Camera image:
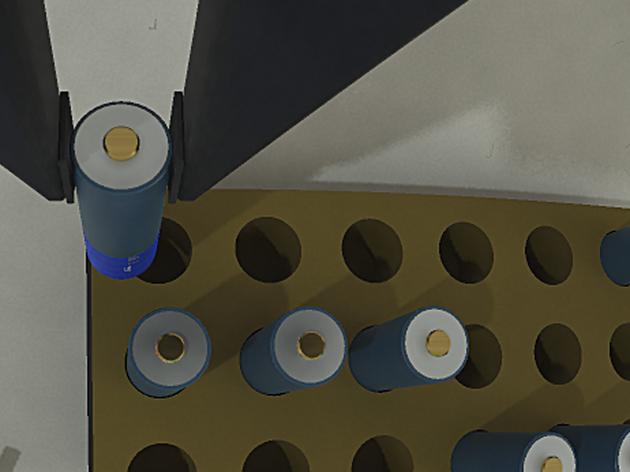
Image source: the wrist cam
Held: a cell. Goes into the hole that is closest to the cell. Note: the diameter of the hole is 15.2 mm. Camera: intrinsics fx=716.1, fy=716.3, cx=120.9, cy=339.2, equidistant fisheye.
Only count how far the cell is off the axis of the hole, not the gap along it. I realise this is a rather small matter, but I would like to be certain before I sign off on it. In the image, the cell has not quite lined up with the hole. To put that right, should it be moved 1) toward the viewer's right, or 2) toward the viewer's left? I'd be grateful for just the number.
1
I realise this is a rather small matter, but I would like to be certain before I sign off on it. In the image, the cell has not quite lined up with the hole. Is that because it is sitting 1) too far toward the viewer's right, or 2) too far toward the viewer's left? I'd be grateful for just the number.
2
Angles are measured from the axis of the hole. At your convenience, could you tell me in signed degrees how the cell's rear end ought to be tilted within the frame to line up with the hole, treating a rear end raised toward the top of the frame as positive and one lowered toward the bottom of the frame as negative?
-2°
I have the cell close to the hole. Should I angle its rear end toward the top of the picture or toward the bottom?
Bottom
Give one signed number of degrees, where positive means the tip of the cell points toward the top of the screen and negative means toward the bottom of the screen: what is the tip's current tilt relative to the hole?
-2
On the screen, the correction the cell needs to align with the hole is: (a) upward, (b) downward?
(a) upward
